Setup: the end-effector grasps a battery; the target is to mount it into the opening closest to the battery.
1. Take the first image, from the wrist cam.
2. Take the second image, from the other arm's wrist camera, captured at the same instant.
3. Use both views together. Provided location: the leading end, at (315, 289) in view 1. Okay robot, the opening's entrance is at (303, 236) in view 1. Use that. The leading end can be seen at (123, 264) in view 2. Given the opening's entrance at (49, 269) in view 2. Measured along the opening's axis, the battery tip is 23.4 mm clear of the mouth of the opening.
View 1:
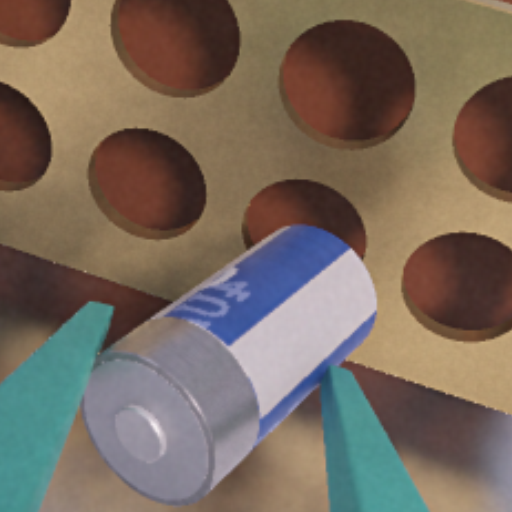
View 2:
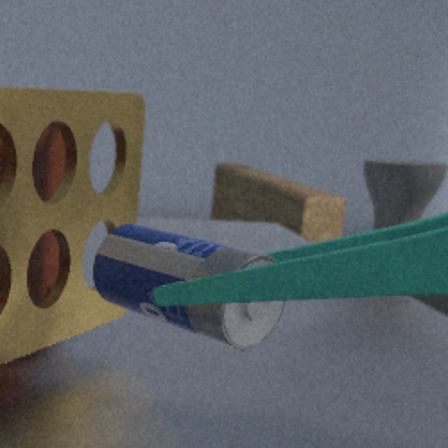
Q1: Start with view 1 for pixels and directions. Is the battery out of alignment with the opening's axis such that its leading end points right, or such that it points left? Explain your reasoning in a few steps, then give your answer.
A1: Leading end at (315, 289)
50 mm back along its center line: (143, 431)
If it were straight, that would be at (247, 476)
The difference has a component of 114.2 px left
At about 6.89 px/mm, that's 114.2 / 6.89 = 16.6 mm
Its rear end leans asin(16.6 / 50) = 19° that way, so its leading end points right
=> right
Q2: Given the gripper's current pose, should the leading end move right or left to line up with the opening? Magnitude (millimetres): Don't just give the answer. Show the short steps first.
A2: Leading end at (315, 289), opening at (303, 236)
Gap along the axis ≈ 23.4 mm
Pushed straight in, it lands at (337, 228)
Its miss has a component of 28.7 px right
Scale that way ≈ 4.85 px/mm
Offset = 28.7 / 4.85 = 5.9 mm
=> 5.9 mm left
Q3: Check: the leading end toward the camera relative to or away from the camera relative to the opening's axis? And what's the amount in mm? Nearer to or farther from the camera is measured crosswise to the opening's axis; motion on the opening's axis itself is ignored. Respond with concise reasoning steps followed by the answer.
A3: View 1: leading end at (315, 289), opening at (303, 236)
View 2: leading end at (123, 264), opening at (49, 269)
Let g be the gap along the axis, d the offset away from view 1's camera, and s the offset to the right in view 1
s ≈ 5.9 mm
In view 1 it looks 8.2 mm out along the axis: 0.53 g + 0.85 d - 0.02 s = 8.2
In view 2 it looks 22.7 mm out along the axis: 0.86 g + 0.09 d + 0.51 s = 22.7
Solving: g = 23.4 mm, d = -4.8 mm
=> 4.8 mm toward
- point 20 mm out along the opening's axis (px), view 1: (281, 287)
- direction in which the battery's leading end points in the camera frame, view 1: [0.54, -0.34, 0.77]
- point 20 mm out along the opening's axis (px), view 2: (103, 279)
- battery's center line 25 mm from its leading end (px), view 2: (183, 282)
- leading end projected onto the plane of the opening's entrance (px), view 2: (60, 253)
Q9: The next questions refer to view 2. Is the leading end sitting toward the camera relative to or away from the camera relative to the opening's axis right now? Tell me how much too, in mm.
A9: 5.1 mm away
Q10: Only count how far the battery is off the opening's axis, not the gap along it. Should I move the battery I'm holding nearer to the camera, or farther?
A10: I should move it nearer.
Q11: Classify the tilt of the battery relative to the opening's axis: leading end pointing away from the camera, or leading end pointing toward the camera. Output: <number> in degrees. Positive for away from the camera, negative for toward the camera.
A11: 19
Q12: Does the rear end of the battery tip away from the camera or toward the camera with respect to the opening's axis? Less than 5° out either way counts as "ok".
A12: toward
